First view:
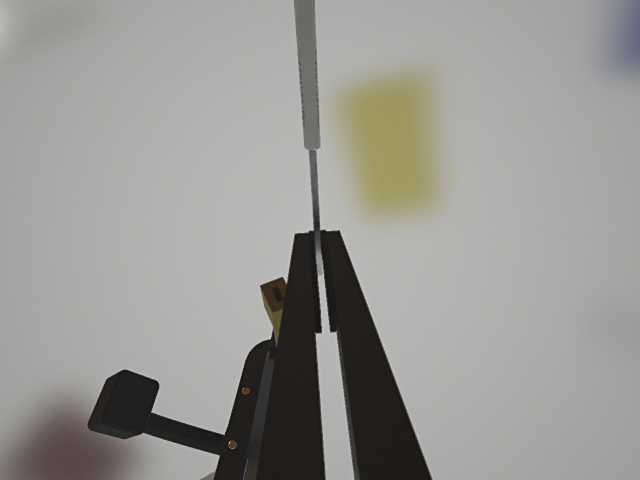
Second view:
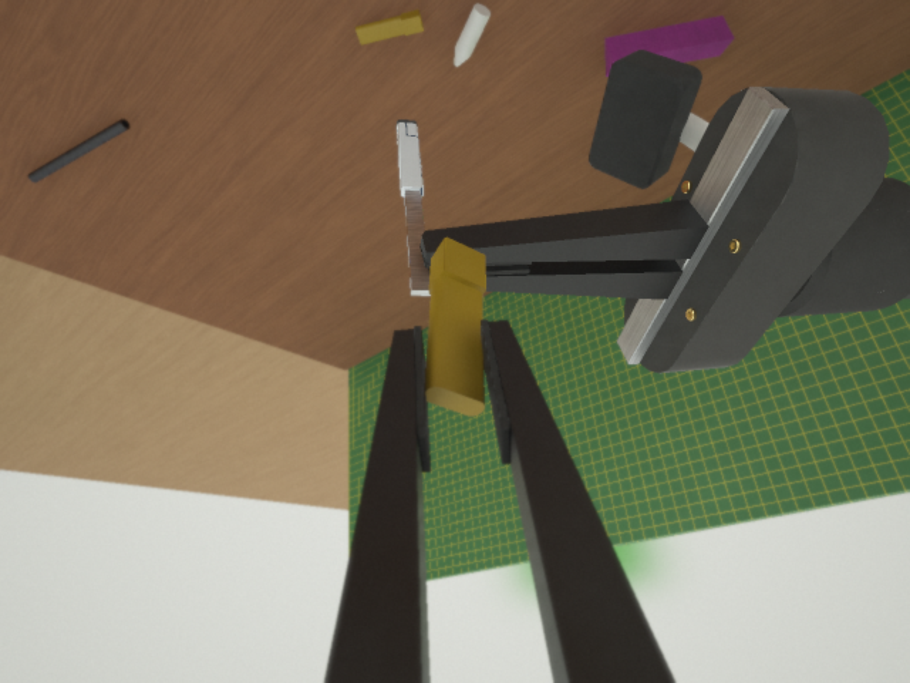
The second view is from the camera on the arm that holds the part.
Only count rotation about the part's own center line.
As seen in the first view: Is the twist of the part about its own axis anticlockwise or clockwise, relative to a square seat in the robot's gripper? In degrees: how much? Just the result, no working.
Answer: 32 degrees anticlockwise
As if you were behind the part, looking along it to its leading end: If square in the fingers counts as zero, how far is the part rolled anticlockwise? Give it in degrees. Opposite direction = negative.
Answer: -32
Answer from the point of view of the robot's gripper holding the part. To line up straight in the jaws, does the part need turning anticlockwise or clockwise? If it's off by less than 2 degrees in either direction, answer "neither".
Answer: Anticlockwise
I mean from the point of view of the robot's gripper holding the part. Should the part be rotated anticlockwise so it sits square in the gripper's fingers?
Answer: Yes
